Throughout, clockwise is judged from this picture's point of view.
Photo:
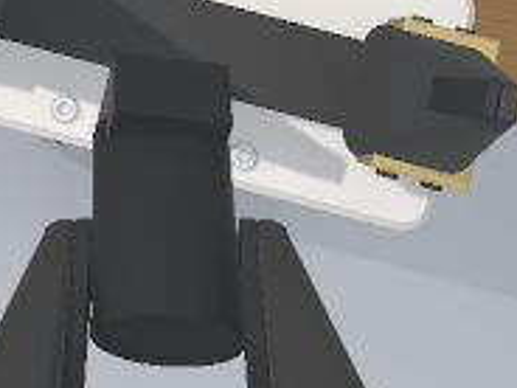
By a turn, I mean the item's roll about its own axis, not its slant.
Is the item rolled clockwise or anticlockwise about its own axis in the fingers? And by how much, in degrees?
Clockwise, 11 degrees

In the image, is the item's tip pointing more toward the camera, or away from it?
Away

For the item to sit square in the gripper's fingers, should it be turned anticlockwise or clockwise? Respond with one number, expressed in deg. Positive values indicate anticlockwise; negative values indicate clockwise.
11
